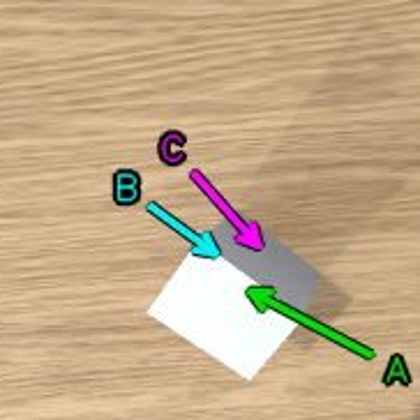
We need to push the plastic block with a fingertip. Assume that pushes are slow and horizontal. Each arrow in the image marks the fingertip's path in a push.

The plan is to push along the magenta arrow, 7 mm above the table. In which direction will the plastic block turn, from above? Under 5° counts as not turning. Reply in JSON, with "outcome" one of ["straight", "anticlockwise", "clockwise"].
{"outcome": "clockwise"}
